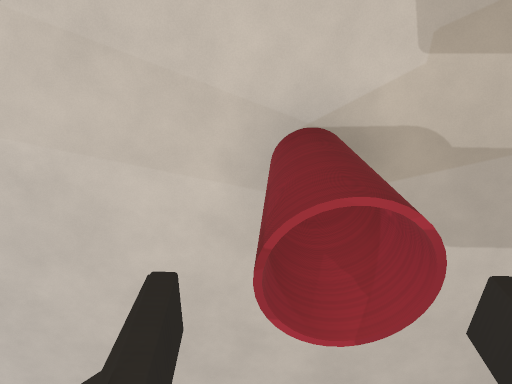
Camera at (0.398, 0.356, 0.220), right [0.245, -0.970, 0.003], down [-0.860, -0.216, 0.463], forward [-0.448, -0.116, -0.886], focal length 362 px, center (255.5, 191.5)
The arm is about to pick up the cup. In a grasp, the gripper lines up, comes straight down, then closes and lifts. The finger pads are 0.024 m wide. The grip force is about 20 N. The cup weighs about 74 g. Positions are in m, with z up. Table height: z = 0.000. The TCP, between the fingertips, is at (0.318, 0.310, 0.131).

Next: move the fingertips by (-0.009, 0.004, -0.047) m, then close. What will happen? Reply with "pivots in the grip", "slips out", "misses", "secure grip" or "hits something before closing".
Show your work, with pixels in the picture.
Open fingertips: (188, 240) and (403, 243)
Their height above the table: 0.085 m
Way in: a finger hits the cup at (437, 264).
Answer: hits something before closing
